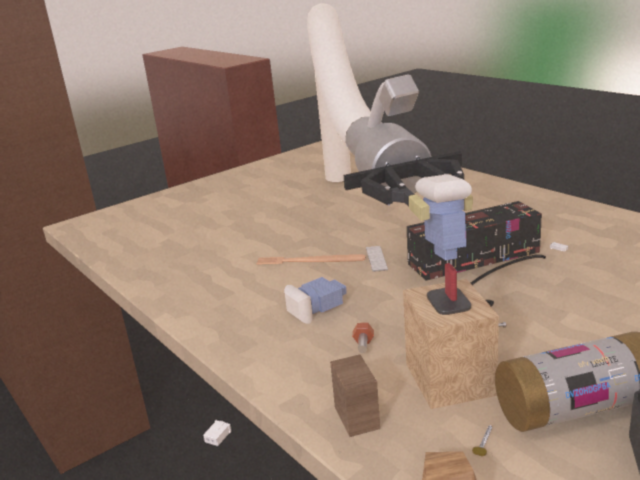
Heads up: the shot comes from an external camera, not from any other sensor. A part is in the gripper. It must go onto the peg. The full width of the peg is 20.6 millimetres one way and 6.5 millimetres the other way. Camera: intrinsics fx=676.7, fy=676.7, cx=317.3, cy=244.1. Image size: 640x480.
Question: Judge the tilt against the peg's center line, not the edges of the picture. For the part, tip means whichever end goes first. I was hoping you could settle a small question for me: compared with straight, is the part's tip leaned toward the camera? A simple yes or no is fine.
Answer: Yes
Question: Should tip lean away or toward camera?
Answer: away
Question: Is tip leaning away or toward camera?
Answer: toward
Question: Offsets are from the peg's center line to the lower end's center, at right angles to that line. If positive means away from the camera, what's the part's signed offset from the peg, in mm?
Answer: -8.0 mm
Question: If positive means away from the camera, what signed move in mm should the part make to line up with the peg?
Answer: +8.0 mm
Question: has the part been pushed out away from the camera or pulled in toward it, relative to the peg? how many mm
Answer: pulled in toward the camera, 8.0 mm
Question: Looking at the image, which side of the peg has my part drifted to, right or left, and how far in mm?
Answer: Left, 4.7 mm
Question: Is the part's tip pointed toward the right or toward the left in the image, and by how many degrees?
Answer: Toward the right, 2°
